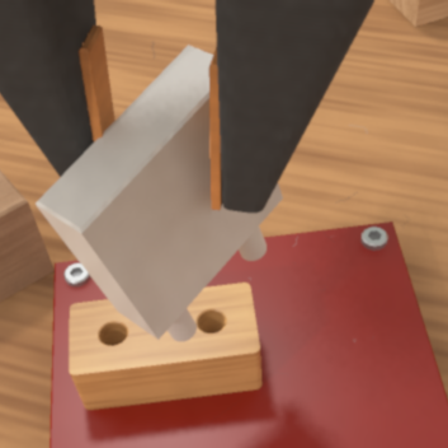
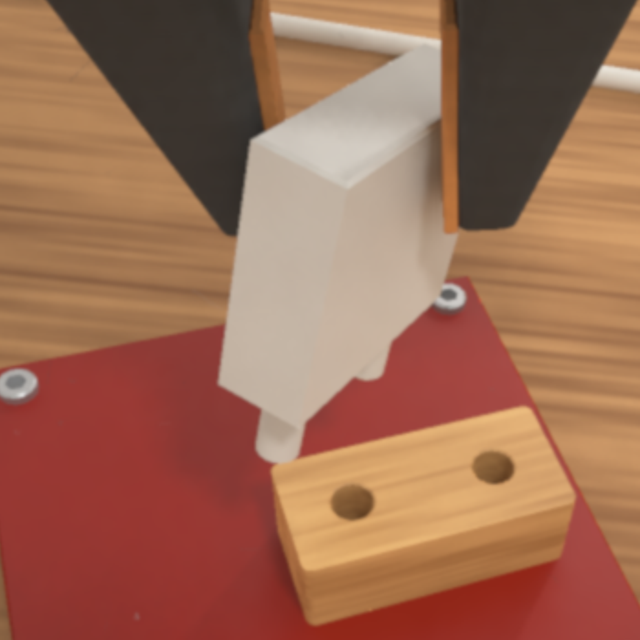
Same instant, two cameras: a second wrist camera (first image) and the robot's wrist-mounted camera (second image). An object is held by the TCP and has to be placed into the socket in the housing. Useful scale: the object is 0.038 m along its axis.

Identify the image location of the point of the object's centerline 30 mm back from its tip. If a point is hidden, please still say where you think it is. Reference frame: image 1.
[158, 173]

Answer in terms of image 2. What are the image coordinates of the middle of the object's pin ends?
[322, 408]

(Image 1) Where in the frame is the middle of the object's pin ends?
[219, 290]

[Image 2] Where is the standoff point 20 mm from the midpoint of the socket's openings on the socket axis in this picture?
[431, 375]

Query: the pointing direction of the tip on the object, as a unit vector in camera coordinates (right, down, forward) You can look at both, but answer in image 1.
[0.27, 0.45, 0.85]

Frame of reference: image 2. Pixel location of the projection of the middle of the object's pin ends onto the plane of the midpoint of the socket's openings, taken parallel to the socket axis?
[325, 480]

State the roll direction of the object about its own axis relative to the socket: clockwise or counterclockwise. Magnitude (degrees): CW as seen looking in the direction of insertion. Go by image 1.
Counterclockwise, 42 degrees

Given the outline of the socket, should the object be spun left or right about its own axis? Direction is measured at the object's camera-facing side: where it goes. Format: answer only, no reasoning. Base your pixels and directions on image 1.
Left

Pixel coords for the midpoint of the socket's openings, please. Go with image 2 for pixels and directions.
[423, 483]

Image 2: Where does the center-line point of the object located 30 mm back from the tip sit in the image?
[373, 180]

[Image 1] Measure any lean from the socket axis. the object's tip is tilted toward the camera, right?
no

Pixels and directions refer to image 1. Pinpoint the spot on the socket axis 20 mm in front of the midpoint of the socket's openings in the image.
[146, 256]

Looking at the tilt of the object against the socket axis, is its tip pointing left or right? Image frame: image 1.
Right

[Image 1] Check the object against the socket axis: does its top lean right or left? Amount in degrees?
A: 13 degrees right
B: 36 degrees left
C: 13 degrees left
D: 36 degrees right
C

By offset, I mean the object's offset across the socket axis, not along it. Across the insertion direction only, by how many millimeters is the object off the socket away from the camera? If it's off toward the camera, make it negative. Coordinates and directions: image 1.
-5 mm

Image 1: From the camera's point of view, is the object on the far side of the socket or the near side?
The near side

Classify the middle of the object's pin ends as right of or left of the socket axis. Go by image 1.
Right

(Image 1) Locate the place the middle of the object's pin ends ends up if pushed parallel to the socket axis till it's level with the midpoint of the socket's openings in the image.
[225, 337]

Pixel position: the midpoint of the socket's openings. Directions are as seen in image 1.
[162, 327]

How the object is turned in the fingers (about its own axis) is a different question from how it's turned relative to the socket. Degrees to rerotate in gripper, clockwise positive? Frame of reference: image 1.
-30°

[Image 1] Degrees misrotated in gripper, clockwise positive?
+30°
